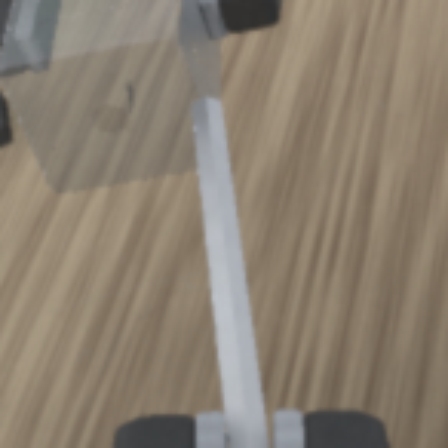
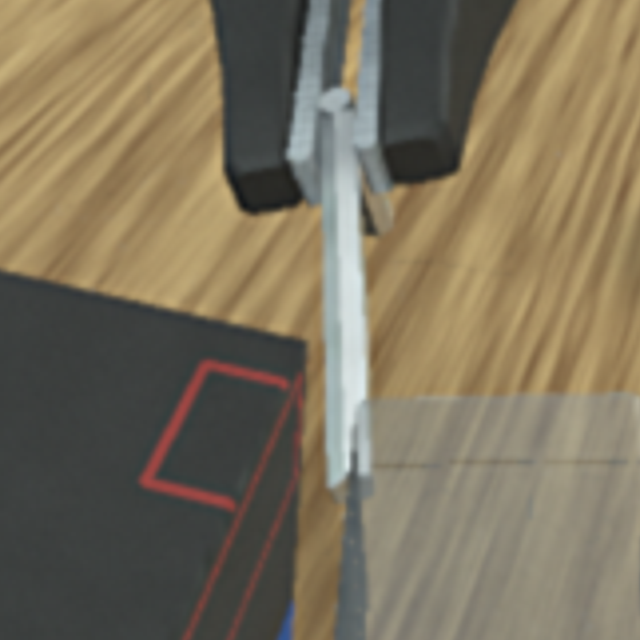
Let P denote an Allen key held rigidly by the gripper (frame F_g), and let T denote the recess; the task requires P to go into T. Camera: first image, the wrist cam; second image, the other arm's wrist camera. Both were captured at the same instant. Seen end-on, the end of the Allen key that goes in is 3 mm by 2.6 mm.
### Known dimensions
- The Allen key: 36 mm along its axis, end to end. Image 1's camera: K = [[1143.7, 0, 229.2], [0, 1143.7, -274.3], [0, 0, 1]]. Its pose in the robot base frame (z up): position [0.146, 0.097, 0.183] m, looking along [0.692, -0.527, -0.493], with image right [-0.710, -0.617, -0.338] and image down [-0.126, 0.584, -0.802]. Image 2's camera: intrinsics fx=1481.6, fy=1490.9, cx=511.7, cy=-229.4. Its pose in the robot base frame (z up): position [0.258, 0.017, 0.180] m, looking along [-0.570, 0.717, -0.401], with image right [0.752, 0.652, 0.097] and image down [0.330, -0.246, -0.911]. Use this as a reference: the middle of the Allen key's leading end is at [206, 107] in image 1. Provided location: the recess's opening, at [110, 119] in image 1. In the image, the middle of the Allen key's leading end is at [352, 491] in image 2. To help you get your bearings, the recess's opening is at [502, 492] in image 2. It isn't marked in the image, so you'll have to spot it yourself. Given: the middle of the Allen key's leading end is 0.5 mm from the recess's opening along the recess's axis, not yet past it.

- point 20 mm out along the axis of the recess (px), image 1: [86, 323]
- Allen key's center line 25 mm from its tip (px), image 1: [239, 373]
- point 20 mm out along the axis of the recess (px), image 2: [499, 241]
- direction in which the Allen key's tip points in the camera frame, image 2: [0.13, 0.44, -0.89]
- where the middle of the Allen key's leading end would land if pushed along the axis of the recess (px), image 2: [351, 497]
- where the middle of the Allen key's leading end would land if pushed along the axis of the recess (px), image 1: [206, 103]
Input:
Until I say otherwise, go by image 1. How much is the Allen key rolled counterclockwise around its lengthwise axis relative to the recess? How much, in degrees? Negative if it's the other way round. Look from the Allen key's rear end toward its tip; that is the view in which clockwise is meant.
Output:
-12
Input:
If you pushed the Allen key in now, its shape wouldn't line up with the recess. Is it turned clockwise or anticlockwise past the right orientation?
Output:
It's turned clockwise past it.
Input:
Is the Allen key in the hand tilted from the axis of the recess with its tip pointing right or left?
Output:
left
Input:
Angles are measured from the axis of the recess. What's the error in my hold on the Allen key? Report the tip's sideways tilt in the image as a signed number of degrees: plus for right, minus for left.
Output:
-6°
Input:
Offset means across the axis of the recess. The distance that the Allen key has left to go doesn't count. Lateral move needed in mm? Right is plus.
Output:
-9 mm
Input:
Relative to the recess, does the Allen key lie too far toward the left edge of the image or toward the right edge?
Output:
It lies too far toward the right edge.
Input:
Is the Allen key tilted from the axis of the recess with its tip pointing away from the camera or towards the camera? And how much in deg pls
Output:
away, 1 deg
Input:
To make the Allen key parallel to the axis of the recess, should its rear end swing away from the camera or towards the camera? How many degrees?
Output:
away, 1 deg
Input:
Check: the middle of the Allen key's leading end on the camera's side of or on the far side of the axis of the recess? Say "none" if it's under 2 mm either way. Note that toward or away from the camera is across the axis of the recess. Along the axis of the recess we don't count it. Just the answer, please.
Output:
camera's side
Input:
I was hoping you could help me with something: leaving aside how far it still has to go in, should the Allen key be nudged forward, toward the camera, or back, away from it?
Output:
back
